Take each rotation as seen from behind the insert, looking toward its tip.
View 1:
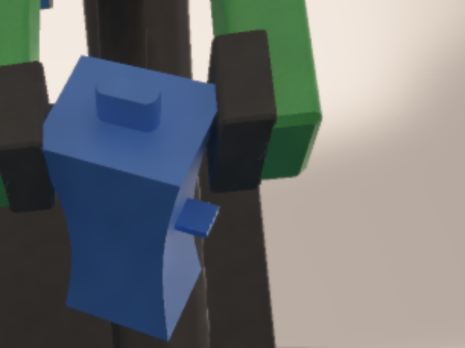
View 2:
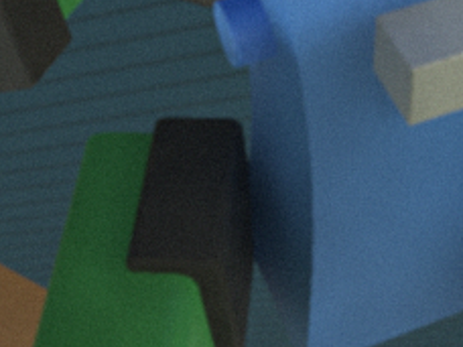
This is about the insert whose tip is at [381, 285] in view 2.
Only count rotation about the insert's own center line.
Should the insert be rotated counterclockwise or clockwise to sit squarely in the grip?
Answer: Clockwise
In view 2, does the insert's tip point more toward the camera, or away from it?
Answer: Away
